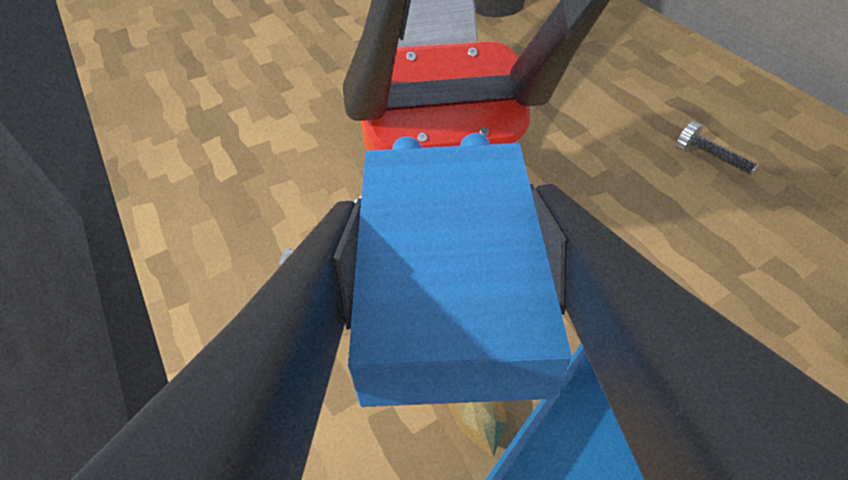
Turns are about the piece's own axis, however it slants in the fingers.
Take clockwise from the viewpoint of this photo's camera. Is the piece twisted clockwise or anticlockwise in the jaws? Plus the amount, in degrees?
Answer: 2° clockwise
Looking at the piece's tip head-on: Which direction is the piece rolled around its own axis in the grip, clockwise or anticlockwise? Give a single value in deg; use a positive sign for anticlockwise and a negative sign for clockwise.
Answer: 2
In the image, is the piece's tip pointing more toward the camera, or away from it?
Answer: Away
